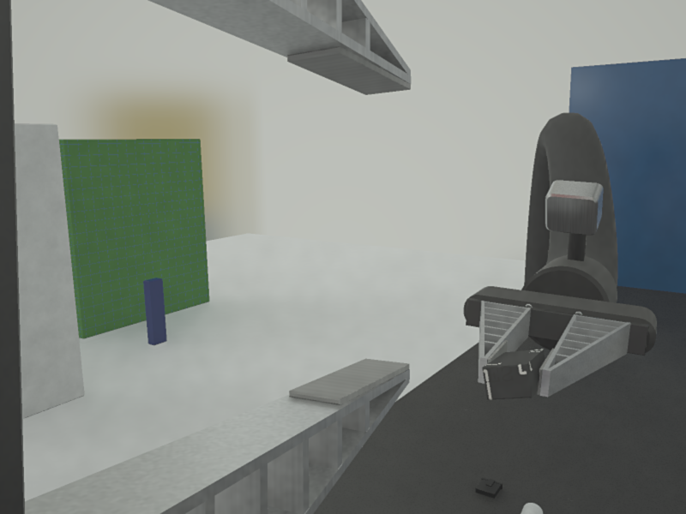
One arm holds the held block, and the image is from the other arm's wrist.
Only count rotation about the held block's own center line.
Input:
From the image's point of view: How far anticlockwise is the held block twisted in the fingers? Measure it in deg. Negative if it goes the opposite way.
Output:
15.5
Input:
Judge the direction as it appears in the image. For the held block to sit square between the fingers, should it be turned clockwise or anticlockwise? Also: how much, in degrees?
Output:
Clockwise, 15.5°
